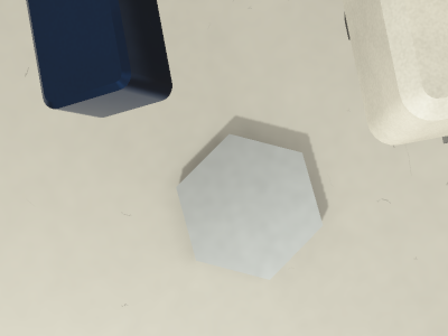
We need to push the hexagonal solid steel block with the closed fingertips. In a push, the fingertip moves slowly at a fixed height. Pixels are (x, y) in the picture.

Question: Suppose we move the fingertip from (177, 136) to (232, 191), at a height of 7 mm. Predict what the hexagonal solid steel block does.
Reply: It slides along with almost no turn.
